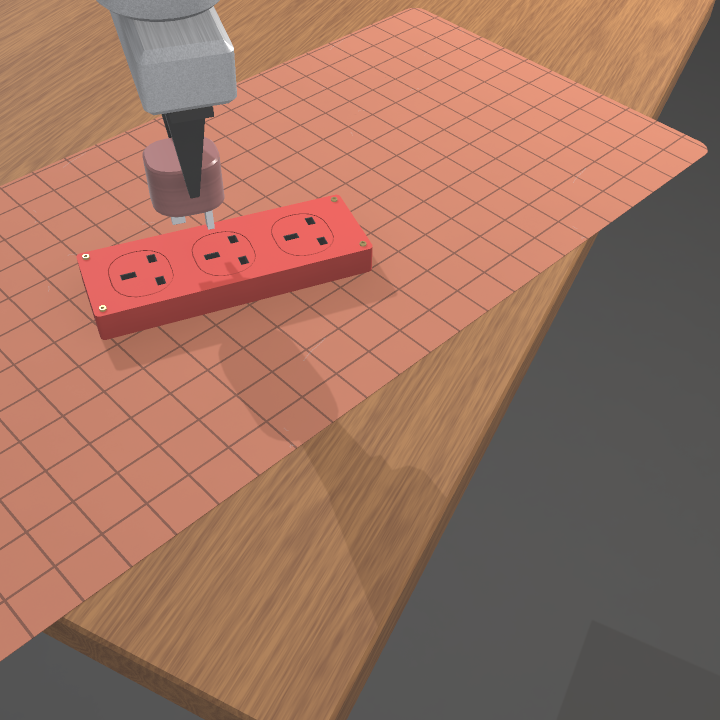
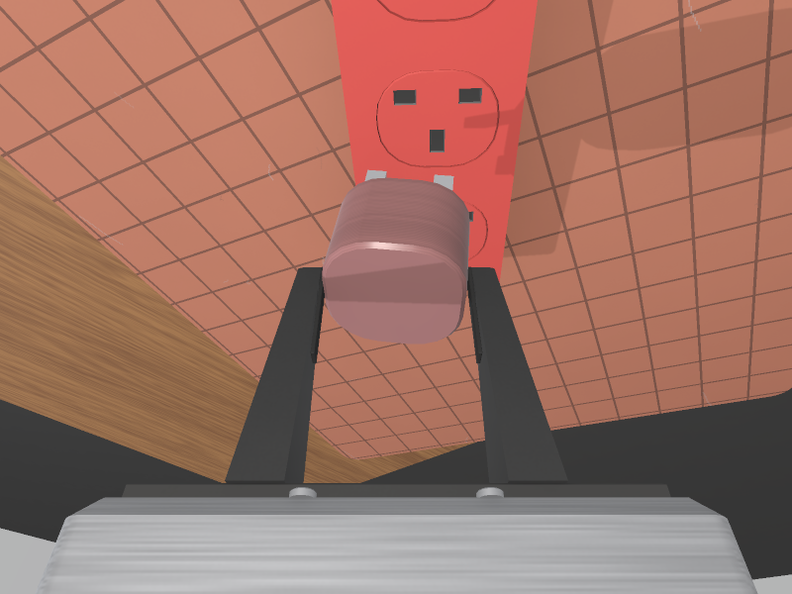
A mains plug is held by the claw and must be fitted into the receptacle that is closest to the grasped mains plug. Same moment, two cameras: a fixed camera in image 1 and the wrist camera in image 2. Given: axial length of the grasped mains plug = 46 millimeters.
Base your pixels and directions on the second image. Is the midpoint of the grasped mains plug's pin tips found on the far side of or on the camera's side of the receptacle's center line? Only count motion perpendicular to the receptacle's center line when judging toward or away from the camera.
far side

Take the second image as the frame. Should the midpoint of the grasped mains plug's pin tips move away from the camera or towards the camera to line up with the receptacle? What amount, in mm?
15.9 mm towards

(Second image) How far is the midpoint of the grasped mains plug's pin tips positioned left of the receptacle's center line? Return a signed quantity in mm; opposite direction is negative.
8.9

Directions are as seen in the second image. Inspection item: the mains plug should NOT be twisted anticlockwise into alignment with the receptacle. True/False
False

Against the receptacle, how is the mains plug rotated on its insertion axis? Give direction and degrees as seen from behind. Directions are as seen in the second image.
Clockwise 3.0°

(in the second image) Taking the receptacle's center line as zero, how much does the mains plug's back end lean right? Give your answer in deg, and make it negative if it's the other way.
-4.2

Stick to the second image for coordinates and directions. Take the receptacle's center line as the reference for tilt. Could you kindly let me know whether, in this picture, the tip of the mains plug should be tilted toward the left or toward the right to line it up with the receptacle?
The tip should be tilted toward the left.
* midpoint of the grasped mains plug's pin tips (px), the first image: (191, 220)
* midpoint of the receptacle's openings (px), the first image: (223, 253)
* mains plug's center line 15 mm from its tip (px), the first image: (187, 199)
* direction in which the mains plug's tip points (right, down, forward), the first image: [0.00, 0.74, 0.67]
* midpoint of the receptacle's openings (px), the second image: (437, 122)
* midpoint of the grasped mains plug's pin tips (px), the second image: (410, 200)
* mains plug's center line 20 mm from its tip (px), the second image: (403, 239)
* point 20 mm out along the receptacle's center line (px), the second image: (437, 154)
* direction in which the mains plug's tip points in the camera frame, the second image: [0.12, -0.74, 0.66]
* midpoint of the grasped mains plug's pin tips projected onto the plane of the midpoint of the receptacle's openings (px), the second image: (411, 160)
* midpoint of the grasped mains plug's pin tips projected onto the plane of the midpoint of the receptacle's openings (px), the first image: (195, 249)
